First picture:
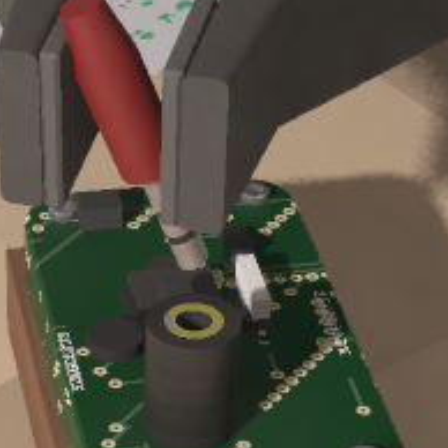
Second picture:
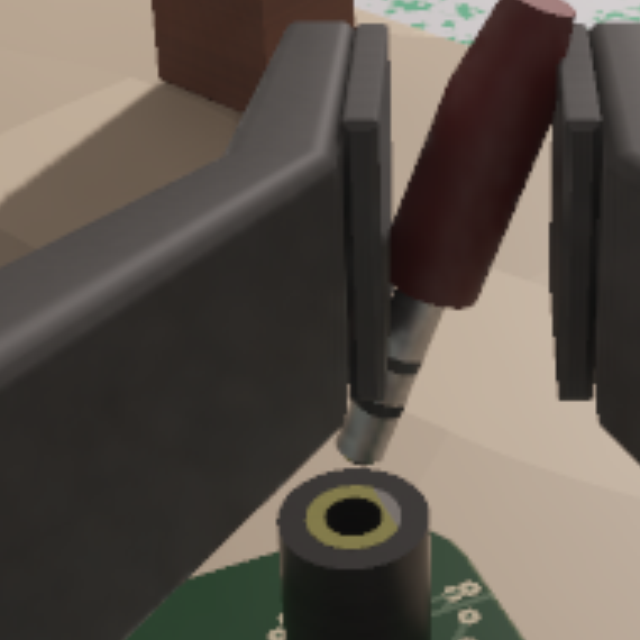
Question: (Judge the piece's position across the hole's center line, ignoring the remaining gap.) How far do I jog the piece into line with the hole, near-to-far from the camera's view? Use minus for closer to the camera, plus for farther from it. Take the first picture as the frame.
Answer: -1 mm
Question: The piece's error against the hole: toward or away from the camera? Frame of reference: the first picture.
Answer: Away
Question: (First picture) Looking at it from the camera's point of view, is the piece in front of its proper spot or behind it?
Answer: behind
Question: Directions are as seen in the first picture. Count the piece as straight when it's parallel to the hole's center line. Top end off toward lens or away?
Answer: toward
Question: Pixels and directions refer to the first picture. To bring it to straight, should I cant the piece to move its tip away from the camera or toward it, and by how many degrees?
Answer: Tip toward the camera, 4°
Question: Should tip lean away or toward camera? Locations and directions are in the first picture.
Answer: toward
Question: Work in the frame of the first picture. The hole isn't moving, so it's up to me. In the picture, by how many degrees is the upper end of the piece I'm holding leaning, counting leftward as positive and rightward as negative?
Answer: 22°
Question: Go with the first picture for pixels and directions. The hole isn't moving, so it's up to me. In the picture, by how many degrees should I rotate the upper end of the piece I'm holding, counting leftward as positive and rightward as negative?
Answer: -22°
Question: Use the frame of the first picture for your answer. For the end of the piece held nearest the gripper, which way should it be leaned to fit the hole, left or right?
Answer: right
